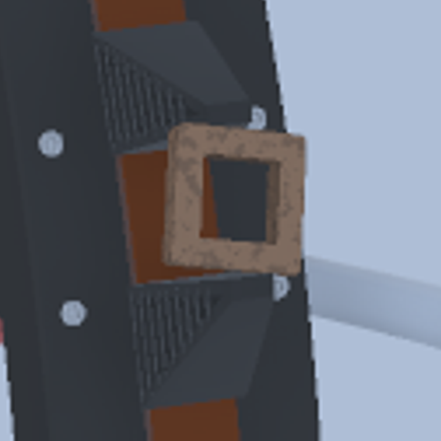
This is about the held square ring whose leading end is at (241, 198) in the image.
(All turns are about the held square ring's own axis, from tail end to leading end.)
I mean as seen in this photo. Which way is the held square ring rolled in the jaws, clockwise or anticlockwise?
clockwise

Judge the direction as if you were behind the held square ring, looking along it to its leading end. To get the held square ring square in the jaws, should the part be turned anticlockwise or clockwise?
clockwise
